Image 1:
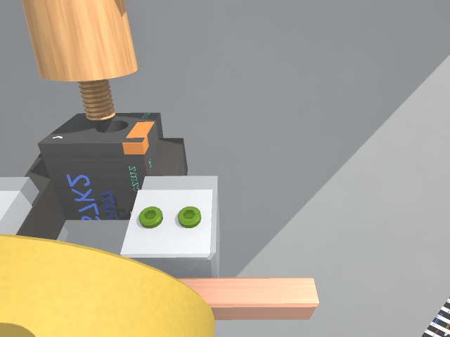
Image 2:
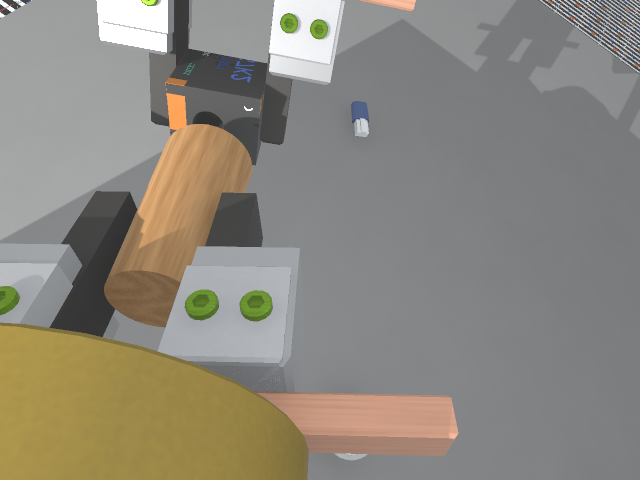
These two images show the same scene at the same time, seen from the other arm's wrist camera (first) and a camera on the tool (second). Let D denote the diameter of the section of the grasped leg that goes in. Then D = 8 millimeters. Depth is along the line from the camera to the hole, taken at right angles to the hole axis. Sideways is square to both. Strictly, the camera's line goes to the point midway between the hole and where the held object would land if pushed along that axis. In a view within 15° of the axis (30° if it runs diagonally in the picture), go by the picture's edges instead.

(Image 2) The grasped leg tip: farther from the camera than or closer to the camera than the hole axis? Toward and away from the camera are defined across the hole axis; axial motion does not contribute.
farther
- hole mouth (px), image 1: [111, 126]
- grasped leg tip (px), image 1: [101, 116]
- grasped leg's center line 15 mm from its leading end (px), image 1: [89, 60]
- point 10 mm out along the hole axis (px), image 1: [104, 90]
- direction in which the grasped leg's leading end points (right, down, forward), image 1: [-0.01, 0.87, 0.50]
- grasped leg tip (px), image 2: [218, 139]
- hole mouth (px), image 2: [208, 125]
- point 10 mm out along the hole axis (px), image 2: [200, 144]
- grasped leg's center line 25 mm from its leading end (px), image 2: [197, 191]
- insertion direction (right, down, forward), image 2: [0.03, -0.71, 0.71]
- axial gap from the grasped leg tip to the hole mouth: 2 mm
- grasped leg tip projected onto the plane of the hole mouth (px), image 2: [220, 135]
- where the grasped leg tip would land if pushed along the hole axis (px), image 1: [102, 123]
